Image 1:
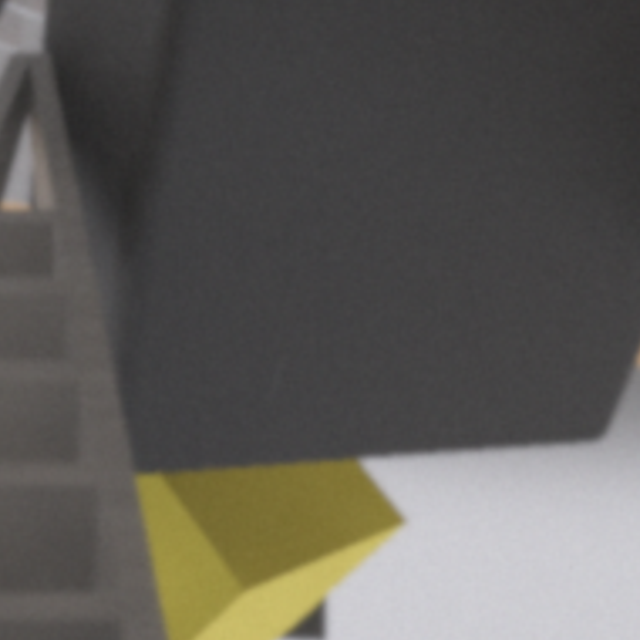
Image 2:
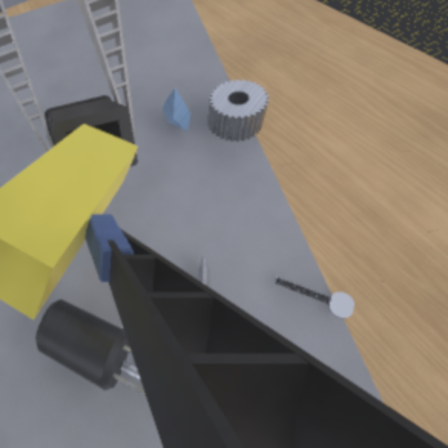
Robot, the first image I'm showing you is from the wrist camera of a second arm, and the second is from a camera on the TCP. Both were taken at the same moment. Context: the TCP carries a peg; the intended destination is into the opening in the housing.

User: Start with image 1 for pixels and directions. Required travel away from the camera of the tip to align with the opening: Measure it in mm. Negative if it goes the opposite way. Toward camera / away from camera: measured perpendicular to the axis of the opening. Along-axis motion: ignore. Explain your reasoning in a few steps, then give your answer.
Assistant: Image 1: tip at x=263, y=464, opening at x=299, y=304
Image 2: tip at x=103, y=152, opening at x=95, y=144
Let g be the gap along the axis, d the offset away from image 1's camera, and s the offset to the right in image 1
s ≈ 0.1 mm
In image 1 it looks 13.4 mm out along the axis: 0.73 g - 0.68 d = 13.4
In image 2 it looks 5.0 mm out along the axis: 0.27 g + 0.96 d + 0.08 s = 5.0
Solving: g = 18.4 mm, d = 0.0 mm
So: 0.0
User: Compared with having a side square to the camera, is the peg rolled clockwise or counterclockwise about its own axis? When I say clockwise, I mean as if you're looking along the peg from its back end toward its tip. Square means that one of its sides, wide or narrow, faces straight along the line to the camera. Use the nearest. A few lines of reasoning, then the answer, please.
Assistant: Across its tip, its midline runs from x=198, y=379 to x=332, y=554
Square to the camera, that would run from x=185, y=385 to x=344, y=545
So it's rolled about 14° counterclockwise
So: Counterclockwise
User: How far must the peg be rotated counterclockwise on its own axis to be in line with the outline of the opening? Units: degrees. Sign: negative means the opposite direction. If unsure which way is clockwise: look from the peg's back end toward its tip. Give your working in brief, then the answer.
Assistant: Across its tip, its midline runs from x=198, y=379 to x=332, y=554
Matched to the opening, that would run from x=236, y=382 to x=292, y=554
So it's rolled about 30° clockwise
So: 30
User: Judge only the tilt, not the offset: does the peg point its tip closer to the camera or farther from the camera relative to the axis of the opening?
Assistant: Farther
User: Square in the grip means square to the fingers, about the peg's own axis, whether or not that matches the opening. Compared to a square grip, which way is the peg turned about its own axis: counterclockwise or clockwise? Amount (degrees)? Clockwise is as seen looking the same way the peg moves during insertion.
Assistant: Clockwise, 15 degrees
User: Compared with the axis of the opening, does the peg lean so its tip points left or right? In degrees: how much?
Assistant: Right, 26 degrees
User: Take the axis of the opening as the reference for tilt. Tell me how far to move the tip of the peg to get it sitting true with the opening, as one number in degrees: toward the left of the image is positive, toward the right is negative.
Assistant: 26°
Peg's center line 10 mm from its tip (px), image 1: x=192, y=534
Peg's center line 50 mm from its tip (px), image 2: x=59, y=201
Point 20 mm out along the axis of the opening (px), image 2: x=104, y=153
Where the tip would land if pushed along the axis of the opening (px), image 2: x=95, y=144
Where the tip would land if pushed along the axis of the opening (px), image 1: x=300, y=304
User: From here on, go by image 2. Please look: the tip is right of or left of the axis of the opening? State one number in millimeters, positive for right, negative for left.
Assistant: 0.1
